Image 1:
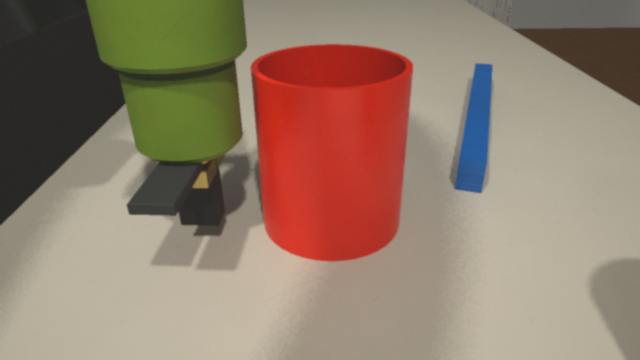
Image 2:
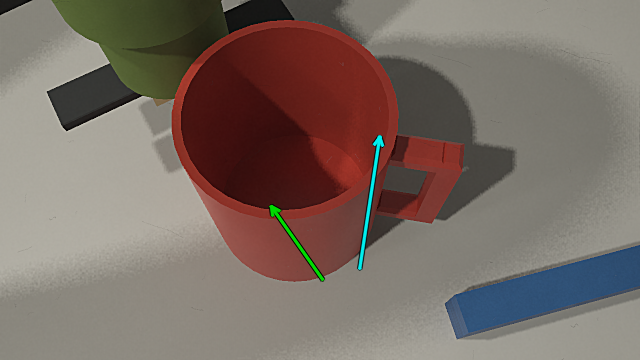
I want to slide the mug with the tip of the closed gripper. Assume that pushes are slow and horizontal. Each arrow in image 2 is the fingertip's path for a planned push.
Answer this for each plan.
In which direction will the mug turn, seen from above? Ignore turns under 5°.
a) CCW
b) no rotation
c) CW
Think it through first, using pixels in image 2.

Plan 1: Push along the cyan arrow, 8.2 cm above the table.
Center of mass: (304, 174)
Path: (359, 268) to (379, 137)
Looking along the push, its line passes 3.1 cm right of the center of mass.
Pushing on the right turns it counterclockwise.
Answer: a
